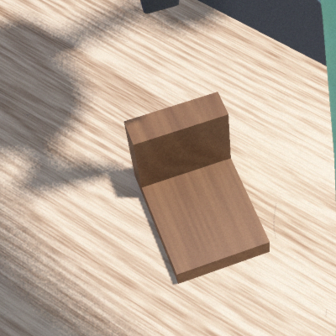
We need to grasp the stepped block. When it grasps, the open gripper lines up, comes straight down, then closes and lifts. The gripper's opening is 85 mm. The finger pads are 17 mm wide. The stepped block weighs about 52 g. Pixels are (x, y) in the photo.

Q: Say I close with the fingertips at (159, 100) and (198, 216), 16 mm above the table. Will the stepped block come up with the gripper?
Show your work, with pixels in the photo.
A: Way in: clear.
The fingers overlap it by 38 mm from their tips.
Width at the pads: 17 mm
Once gripped, the pads press on it head-on.
Weight: about 52 g
Center of mass: (190, 177), 16 mm horizontally from the middle of where it's gripped
The pads can hold that.
Answer: Yes.
